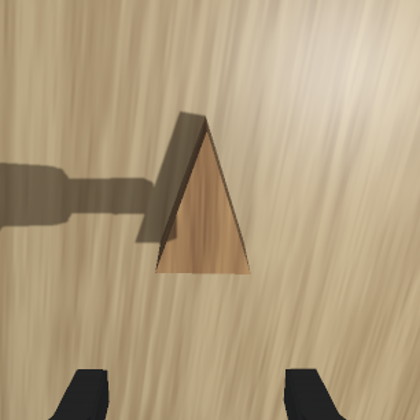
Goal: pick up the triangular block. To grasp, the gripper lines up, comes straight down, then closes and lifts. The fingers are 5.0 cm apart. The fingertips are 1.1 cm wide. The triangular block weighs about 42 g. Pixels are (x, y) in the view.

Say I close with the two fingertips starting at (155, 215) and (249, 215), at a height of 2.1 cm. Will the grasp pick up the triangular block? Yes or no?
Yes
